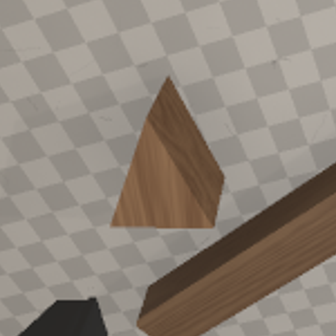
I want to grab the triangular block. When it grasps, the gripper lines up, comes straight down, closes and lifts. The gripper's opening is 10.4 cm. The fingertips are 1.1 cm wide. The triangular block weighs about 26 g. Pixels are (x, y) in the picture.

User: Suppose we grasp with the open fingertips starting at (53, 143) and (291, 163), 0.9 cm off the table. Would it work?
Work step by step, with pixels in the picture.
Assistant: Way in: clear.
The fingers overlap it by 3.0 cm from their tips.
Width at the pads: 3.1 cm
Once gripped, the pads press on it about 20° from head-on.
Weight: about 26 g
Center of mass: (167, 167), 0.1 cm horizontally from the middle of where it's gripped
The pads can hold that.
Answer: Yes.
